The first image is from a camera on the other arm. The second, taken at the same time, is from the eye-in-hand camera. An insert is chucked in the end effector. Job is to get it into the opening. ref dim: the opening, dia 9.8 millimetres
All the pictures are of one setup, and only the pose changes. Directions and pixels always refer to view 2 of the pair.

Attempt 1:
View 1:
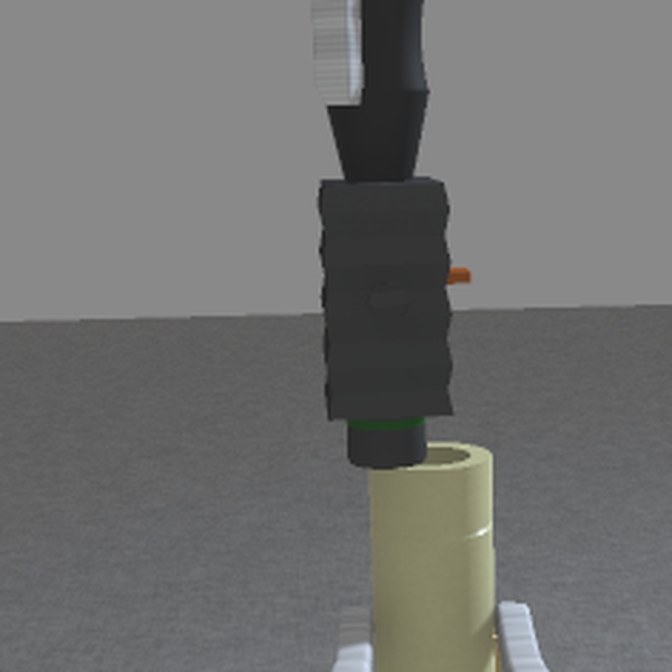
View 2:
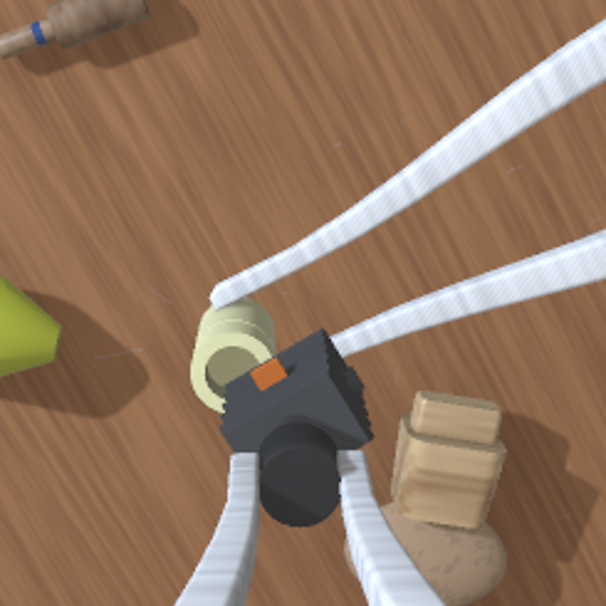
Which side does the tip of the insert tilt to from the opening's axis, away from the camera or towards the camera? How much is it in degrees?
0 deg
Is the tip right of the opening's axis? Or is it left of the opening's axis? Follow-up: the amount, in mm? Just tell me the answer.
Right, 10 mm

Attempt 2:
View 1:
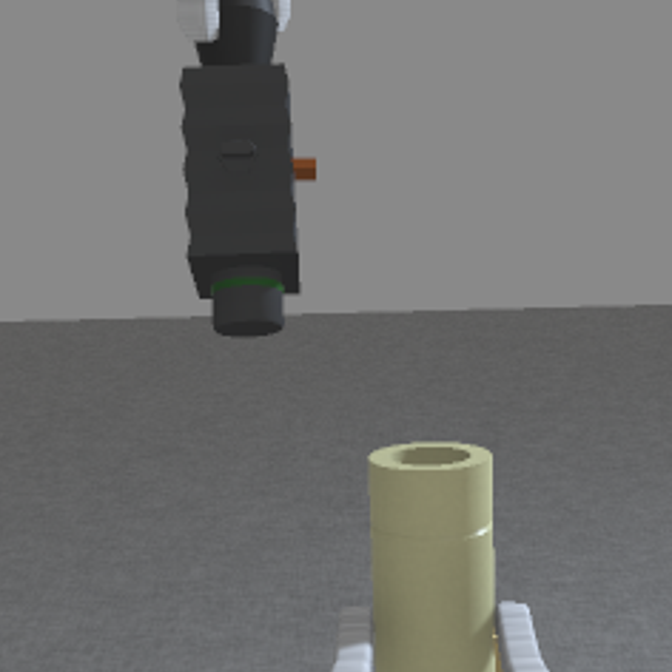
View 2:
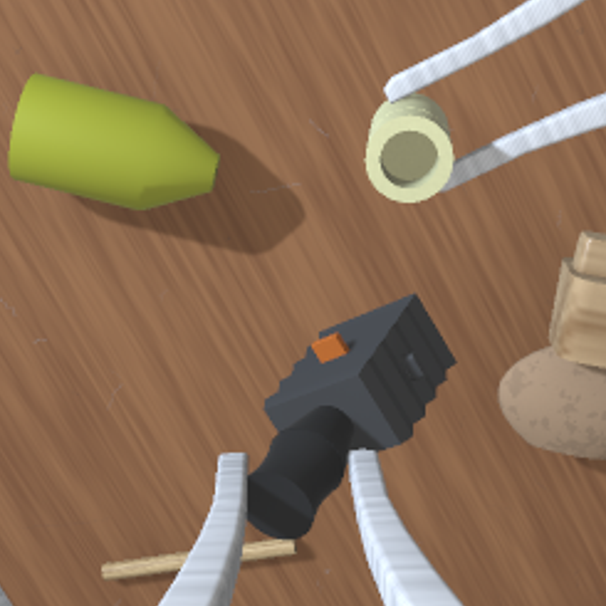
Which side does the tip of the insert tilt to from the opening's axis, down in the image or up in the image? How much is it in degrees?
Up, 12 deg
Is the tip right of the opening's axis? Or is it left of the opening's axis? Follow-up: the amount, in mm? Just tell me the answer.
0 mm

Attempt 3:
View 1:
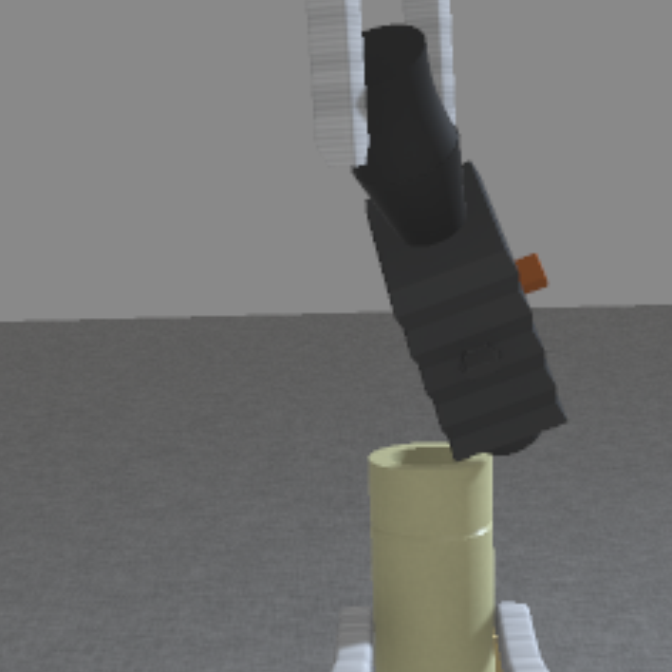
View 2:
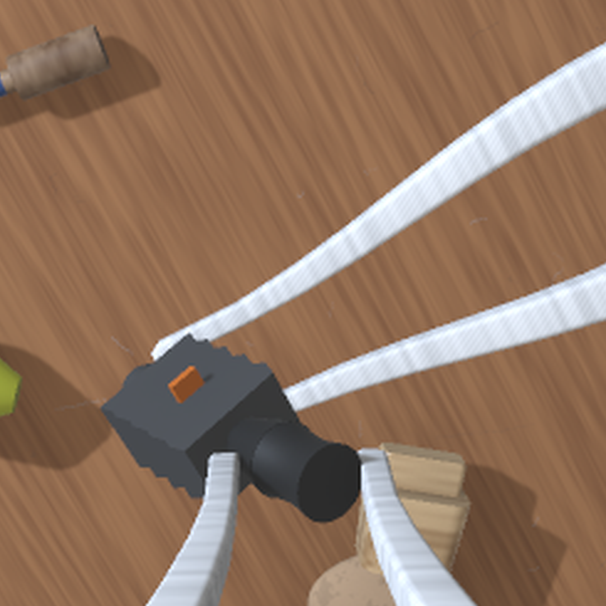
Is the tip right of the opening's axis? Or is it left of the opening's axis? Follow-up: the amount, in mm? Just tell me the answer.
Left, 6 mm
